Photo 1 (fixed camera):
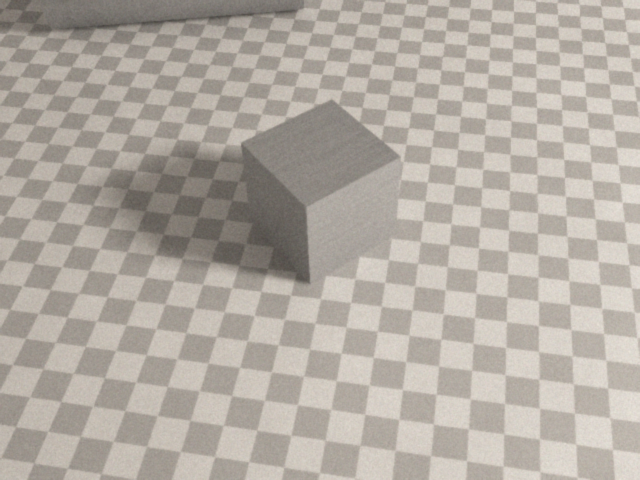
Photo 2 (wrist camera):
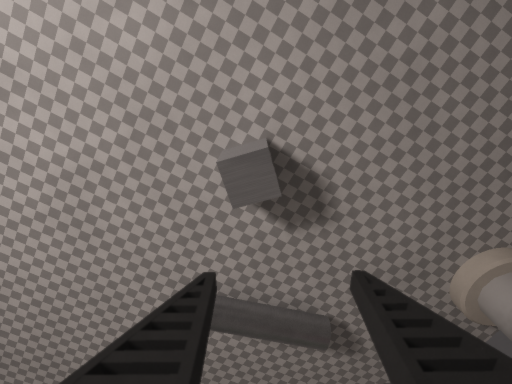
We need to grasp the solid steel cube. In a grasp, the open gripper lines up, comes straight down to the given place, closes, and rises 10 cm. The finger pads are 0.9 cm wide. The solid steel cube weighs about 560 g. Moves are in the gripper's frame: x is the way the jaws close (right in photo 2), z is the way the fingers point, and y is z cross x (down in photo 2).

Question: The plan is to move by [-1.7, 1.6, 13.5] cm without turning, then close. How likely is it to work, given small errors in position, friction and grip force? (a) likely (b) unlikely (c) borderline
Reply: b

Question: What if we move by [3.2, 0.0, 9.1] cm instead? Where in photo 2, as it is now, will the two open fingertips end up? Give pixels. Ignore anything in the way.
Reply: [278, 195] and [354, 194]

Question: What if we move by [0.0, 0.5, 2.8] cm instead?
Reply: [224, 252] and [331, 250]

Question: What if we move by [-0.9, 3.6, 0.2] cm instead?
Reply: [202, 343] and [321, 342]

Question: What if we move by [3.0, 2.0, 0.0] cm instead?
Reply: [290, 318] and [416, 317]
